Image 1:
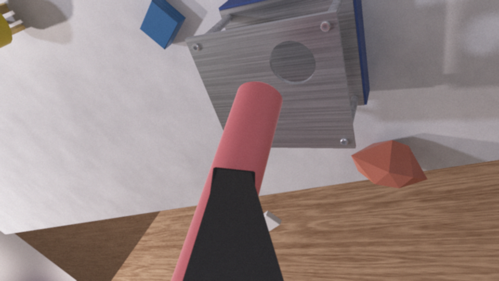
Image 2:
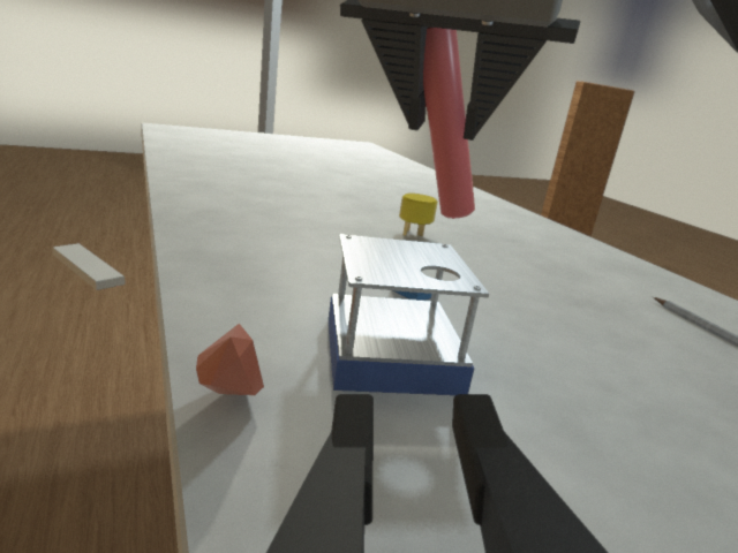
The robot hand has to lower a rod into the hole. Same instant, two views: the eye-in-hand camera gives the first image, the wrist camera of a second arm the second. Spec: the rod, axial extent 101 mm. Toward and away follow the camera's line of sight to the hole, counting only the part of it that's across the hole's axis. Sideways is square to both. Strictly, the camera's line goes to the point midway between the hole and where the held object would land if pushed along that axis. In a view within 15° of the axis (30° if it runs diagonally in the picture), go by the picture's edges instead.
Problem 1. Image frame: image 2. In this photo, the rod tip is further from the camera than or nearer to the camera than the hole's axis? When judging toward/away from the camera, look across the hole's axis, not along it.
further
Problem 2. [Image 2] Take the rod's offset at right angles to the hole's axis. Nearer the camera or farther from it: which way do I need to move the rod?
Nearer the camera.
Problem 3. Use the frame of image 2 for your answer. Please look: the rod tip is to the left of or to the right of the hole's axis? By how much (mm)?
3 mm right
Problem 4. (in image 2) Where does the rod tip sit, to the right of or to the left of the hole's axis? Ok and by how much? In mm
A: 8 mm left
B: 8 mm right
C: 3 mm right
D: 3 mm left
C
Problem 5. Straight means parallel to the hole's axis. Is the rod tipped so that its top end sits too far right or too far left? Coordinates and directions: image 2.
left
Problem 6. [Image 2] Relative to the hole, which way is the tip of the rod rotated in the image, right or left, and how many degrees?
Right, 17 degrees
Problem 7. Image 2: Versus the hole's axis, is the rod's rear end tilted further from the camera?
no
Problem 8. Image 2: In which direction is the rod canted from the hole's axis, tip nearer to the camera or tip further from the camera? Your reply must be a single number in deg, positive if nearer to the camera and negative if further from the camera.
-6
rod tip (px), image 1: (261, 93)
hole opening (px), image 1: (291, 63)
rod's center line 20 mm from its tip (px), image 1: (249, 132)
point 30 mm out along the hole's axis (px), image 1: (274, 94)
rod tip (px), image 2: (458, 213)
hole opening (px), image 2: (440, 273)
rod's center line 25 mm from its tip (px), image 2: (453, 171)
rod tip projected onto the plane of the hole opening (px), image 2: (446, 272)
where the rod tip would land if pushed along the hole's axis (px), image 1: (284, 56)
